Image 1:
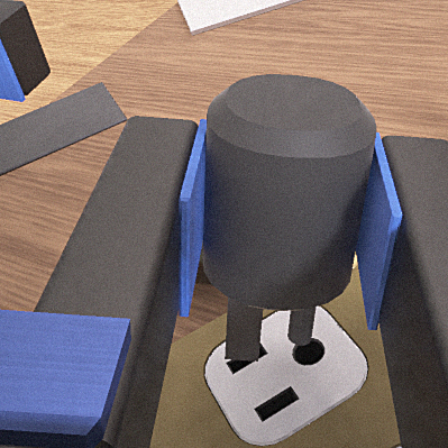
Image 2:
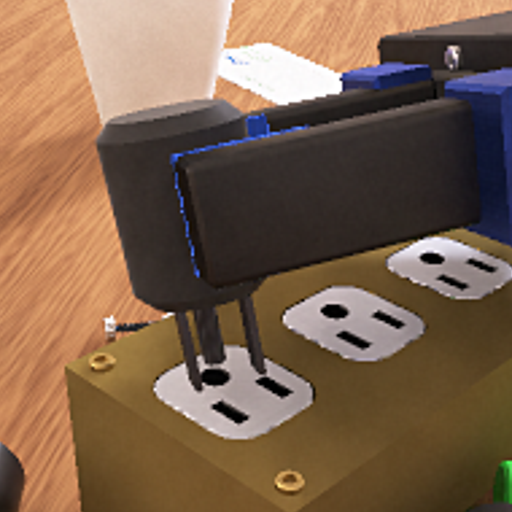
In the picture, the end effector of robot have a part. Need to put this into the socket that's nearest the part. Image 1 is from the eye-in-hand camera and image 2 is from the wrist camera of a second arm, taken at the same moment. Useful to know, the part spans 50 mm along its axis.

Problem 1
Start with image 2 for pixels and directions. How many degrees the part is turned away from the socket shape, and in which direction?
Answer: 29° clockwise
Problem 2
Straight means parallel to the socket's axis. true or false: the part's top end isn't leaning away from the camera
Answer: false
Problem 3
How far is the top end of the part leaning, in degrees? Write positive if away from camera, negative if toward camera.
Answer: +14°
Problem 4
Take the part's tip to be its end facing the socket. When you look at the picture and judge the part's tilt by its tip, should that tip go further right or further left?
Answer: The tip should go further left.
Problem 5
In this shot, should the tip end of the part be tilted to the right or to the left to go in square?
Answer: It should be tilted to the left.
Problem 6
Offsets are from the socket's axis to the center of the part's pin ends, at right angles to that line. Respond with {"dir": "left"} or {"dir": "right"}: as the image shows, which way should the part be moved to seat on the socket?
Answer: {"dir": "right"}
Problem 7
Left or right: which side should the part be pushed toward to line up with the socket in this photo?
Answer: right
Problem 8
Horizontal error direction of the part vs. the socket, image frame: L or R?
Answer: L
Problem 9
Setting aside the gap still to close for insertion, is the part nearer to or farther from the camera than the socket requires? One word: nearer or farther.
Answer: nearer
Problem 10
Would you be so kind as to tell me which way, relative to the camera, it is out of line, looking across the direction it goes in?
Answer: Toward the camera
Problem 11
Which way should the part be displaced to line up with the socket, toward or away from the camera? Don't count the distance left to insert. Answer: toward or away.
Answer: away
